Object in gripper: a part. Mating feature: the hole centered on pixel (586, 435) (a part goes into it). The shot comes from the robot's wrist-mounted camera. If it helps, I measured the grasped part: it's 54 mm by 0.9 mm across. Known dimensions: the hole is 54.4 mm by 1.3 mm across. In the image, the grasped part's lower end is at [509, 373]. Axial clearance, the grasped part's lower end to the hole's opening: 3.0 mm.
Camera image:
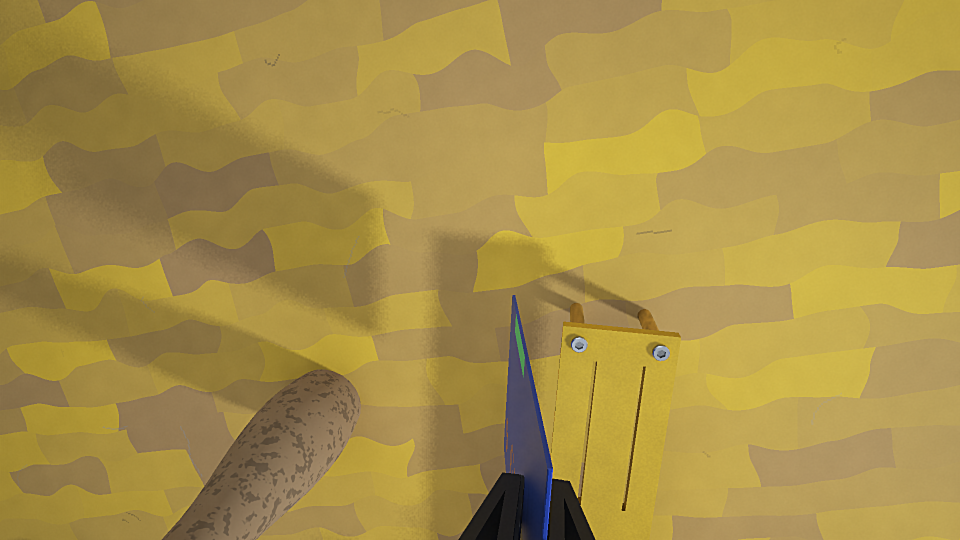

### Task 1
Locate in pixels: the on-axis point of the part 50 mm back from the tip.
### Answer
[521, 470]
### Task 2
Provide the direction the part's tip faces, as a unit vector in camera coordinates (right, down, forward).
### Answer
[0.00, -0.27, 0.96]
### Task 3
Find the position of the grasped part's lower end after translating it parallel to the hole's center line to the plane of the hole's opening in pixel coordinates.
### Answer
[510, 369]
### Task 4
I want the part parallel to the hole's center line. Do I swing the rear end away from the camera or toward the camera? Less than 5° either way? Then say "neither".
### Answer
neither
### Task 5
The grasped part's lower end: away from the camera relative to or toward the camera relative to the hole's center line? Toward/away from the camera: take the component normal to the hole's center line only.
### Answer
Toward
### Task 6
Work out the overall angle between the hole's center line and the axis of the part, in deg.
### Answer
9°
